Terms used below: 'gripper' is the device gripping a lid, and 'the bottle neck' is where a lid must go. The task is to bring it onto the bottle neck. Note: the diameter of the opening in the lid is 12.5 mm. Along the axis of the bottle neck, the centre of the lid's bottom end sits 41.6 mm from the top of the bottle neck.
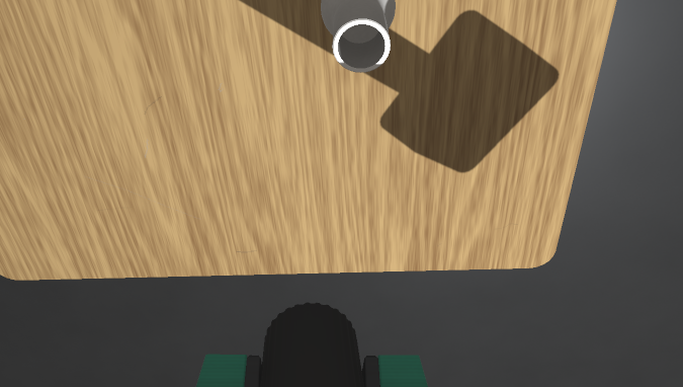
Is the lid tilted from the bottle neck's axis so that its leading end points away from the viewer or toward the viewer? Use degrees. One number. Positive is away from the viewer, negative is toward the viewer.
+16
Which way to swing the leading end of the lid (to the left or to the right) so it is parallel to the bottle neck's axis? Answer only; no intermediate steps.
Right
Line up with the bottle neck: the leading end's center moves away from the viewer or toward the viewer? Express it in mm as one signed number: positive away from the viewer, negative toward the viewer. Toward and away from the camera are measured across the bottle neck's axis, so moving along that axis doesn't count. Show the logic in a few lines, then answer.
Leading end at (310, 342), bottle neck at (361, 46)
Gap along the axis ≈ 41.6 mm
Pushed straight on, it lands at (318, 199)
Its miss has a component of 151.4 px away from the viewer
Scale that way ≈ 3.71 px/mm
Offset = 151.4 / 3.71 = 40.8 mm
Final answer: -40.8
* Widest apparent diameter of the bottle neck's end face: 58 px
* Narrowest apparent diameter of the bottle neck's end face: 53 px
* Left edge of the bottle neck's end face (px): (332, 46)
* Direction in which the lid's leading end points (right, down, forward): [-0.03, -0.29, 0.96]
